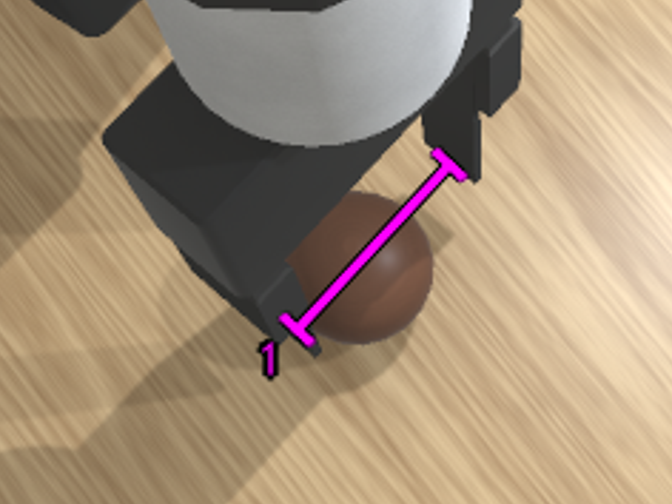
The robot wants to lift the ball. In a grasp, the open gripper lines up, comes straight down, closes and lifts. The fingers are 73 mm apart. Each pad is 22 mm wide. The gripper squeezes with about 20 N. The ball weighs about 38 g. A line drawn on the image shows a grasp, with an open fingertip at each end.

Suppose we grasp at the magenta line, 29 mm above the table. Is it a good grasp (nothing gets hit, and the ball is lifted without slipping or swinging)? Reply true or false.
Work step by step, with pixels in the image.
Open fingertips: (297, 329) and (449, 164)
Way in: clear.
The fingers overlap it by 20 mm from their tips.
Width at the pads: 47 mm
Once gripped, the pads press on it about 10° from head-on.
Weight: about 38 g
Center of mass: (357, 268), 1 mm horizontally from the middle of where it's gripped
The pads can hold that.
Answer: true
